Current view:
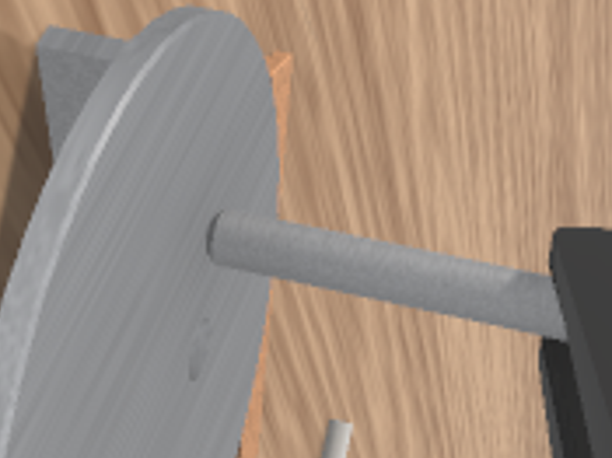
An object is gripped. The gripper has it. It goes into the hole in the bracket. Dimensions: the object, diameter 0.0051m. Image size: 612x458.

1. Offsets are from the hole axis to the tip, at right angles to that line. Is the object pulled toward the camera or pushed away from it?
pulled
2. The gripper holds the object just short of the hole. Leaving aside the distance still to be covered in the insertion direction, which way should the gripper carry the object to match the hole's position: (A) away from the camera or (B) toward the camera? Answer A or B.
A
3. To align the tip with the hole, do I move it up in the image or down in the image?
Down
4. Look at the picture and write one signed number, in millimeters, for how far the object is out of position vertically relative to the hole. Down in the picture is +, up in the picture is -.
-10.2 mm
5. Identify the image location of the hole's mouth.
x=199, y=349
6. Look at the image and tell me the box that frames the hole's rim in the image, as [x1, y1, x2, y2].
[188, 317, 211, 381]
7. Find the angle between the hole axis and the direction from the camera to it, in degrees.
74.3 degrees
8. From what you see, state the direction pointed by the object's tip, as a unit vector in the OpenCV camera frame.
[-0.93, -0.16, 0.32]
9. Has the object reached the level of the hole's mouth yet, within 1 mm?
Yes
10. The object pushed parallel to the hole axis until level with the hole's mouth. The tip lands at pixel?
x=210, y=234
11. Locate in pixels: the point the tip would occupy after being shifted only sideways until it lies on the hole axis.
x=201, y=349
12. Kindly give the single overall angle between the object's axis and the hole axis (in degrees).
1.0 degrees
